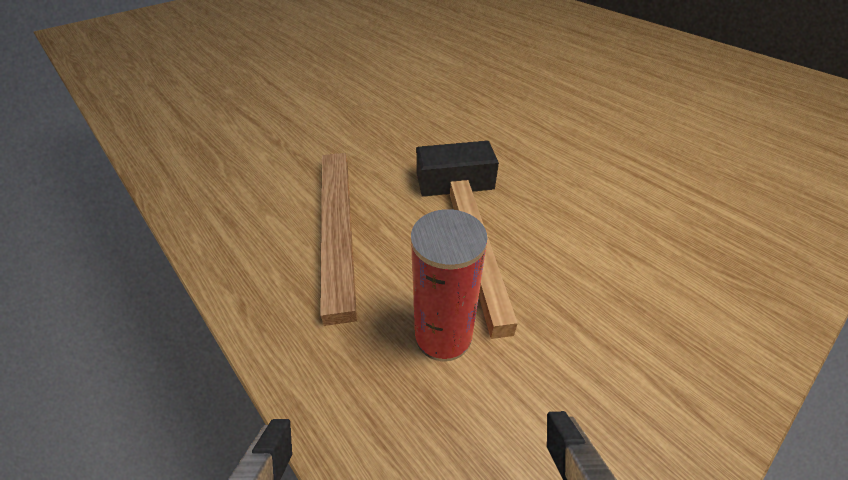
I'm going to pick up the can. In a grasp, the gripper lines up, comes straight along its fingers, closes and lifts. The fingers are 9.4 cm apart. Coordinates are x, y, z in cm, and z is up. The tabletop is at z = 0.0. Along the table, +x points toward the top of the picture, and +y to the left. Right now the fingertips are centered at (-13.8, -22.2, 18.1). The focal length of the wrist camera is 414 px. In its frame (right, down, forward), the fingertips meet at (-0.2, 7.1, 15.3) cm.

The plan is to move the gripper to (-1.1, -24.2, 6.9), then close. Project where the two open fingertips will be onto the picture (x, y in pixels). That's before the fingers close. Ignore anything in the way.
(388, 313) and (508, 310)

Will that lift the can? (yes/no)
no
